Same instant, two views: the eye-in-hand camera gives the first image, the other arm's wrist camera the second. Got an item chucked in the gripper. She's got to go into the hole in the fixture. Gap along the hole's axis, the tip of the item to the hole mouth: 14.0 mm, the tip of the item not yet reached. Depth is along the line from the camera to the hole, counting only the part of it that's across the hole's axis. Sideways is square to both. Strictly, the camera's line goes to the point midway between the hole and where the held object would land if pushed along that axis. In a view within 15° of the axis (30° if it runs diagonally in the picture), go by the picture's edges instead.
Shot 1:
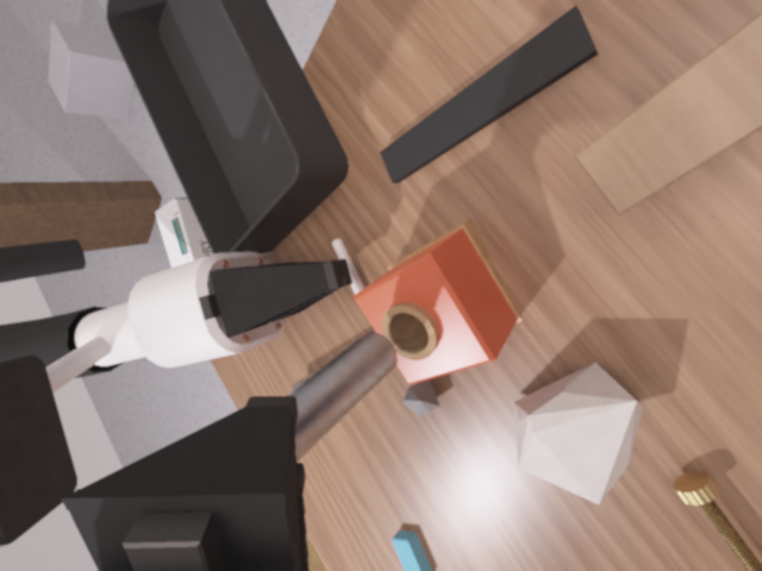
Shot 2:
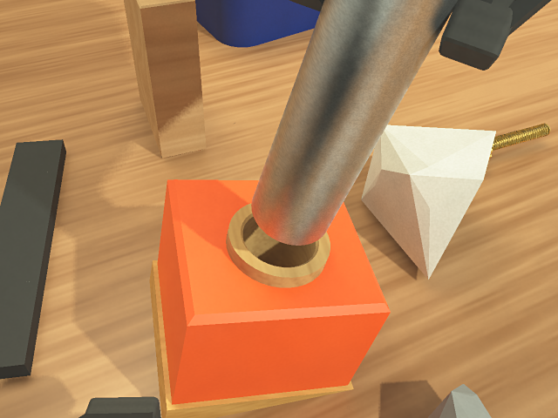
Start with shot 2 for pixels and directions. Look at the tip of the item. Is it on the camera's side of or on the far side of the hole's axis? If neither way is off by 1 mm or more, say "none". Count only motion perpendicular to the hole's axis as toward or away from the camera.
Camera's side
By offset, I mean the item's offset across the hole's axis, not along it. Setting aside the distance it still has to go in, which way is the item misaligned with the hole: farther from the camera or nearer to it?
Nearer
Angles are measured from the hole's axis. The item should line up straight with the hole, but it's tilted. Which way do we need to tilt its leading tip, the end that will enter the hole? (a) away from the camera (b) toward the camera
b
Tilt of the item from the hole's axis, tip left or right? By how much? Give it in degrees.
Left, 4 degrees
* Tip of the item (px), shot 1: (381, 348)
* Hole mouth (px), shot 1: (407, 333)
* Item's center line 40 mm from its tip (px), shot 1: (316, 406)
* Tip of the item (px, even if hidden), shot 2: (289, 215)
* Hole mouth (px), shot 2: (280, 236)
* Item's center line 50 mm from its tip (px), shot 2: (361, 58)
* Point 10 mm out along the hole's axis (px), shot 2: (288, 210)
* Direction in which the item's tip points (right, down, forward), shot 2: [-0.25, 0.59, 0.77]
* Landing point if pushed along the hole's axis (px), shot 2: (277, 252)
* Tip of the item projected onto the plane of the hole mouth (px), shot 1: (396, 333)
